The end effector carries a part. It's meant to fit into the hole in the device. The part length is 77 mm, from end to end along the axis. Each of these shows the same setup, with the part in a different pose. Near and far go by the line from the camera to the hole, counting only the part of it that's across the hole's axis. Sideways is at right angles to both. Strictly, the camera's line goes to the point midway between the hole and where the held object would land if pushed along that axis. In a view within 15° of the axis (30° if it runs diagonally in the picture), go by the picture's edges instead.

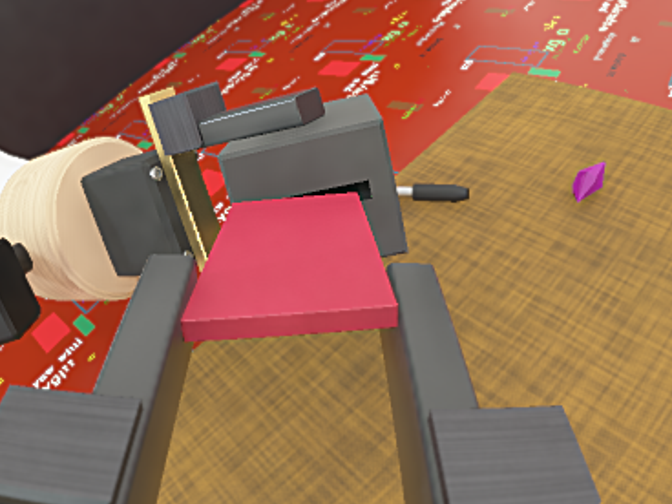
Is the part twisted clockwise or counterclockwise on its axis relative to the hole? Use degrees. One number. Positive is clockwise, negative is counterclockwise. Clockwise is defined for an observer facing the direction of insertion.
8

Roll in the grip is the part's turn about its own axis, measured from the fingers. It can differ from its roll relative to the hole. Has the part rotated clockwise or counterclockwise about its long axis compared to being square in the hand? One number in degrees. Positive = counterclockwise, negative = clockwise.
7

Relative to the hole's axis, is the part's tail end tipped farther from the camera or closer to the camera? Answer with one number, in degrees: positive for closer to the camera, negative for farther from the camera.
3

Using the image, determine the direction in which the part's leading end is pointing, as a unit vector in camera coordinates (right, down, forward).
[0.06, -0.33, 0.94]

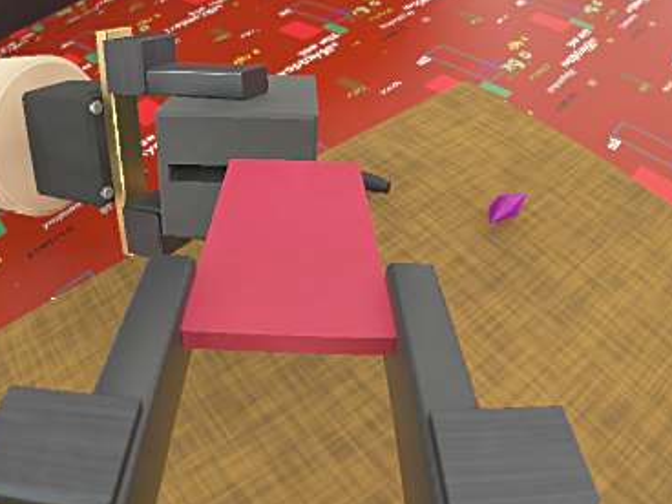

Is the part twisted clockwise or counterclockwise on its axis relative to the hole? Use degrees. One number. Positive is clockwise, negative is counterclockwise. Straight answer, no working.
0

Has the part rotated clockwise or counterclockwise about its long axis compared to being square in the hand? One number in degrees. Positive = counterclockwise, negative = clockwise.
0

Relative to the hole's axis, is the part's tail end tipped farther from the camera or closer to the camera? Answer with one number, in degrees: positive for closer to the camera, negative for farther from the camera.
-3

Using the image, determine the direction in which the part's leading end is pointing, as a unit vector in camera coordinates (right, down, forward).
[0.05, -0.51, 0.86]

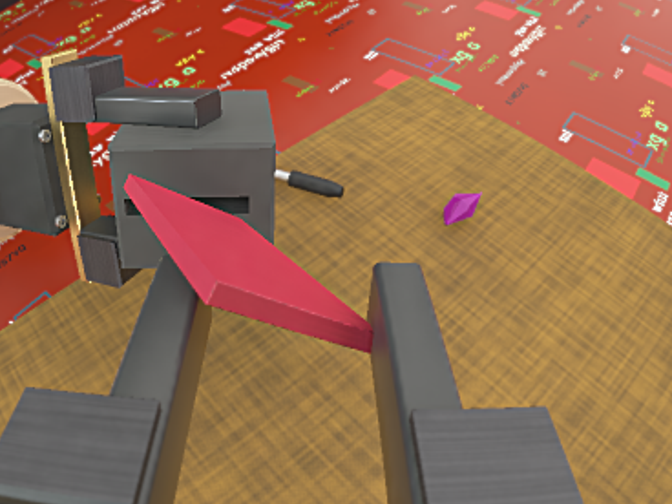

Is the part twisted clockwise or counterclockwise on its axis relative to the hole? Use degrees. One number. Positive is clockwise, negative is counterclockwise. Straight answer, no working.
29

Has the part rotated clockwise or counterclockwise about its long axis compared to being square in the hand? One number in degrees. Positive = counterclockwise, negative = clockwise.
-27

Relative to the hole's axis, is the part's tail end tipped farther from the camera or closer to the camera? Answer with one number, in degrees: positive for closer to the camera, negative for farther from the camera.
13

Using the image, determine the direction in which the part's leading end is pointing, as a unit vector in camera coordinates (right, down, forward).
[-0.40, -0.33, 0.86]

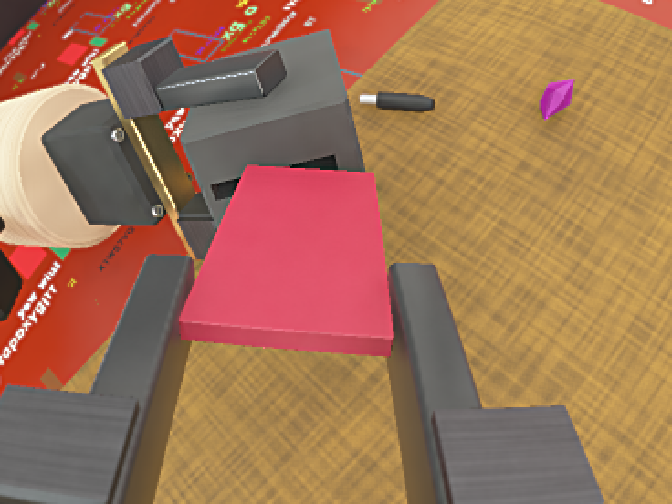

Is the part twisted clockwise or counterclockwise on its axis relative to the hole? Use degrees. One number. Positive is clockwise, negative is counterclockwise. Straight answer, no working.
17

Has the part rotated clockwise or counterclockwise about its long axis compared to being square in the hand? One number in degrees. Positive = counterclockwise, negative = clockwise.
0

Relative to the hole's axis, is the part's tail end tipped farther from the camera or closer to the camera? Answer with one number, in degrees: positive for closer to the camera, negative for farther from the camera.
10

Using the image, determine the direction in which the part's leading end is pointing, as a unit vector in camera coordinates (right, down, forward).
[0.12, -0.47, 0.87]

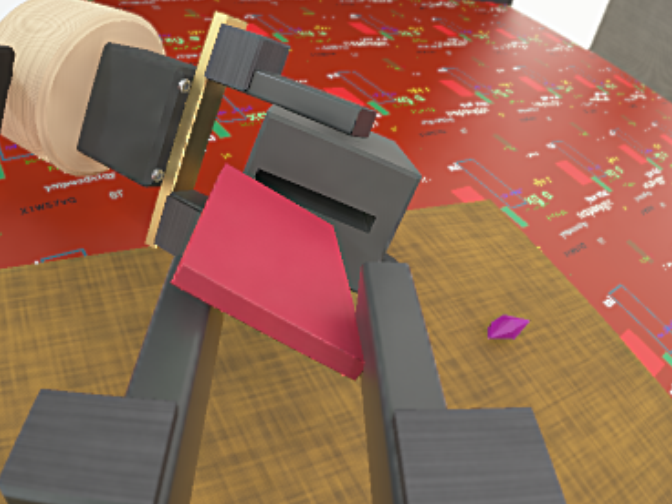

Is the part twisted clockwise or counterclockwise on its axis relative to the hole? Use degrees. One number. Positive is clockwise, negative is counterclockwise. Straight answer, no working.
9

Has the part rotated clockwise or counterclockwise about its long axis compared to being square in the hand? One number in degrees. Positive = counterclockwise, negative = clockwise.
-30

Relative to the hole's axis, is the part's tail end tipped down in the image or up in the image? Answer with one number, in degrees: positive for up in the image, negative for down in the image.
-1

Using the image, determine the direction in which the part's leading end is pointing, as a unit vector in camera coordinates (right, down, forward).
[0.02, -0.35, 0.94]

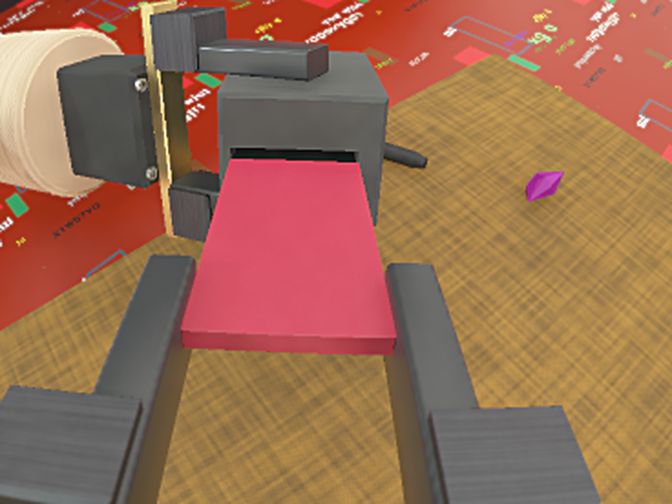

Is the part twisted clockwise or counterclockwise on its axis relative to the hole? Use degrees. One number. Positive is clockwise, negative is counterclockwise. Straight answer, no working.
0

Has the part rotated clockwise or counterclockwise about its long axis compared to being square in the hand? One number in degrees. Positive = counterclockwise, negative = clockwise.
0

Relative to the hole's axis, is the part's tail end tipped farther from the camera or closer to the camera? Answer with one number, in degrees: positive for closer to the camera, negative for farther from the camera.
0

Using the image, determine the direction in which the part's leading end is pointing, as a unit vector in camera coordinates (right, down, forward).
[0.05, -0.51, 0.86]

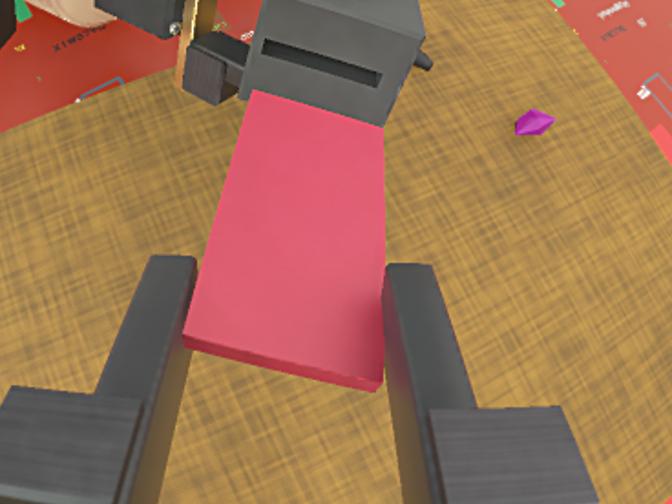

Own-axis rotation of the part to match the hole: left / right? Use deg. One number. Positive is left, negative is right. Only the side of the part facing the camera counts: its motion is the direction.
0

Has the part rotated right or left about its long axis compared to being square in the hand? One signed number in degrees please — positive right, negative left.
14

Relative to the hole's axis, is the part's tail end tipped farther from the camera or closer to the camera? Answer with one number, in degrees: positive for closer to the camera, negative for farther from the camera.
0

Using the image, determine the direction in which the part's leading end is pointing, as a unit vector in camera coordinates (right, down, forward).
[0.13, -0.73, 0.67]

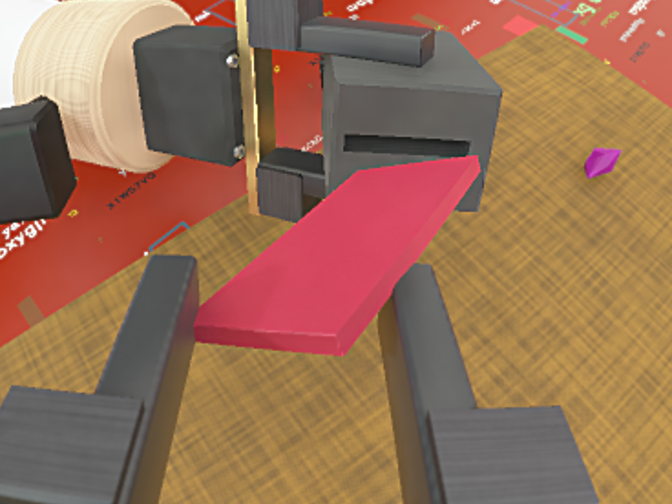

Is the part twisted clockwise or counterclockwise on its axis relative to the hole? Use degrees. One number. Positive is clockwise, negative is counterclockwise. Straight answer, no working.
-25

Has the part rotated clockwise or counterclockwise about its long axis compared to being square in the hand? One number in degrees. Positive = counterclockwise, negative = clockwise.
25

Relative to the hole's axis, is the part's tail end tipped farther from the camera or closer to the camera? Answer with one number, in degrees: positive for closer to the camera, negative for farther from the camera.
14

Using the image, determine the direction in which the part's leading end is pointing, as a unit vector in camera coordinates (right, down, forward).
[0.55, -0.48, 0.68]
